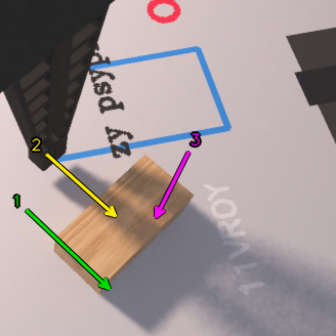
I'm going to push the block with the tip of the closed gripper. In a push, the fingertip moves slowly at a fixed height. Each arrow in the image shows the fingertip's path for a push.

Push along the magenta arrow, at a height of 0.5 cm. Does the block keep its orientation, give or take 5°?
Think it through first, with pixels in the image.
The push goes from (188, 152) to (156, 216).
In the image, it goes mostly down.
The center of mass is at (122, 223). Projected to the push's height, it's at (120, 227).
The push's line passes right of the center of mass.
Pushing down, right of the center of mass, turns it clockwise.
Answer: No
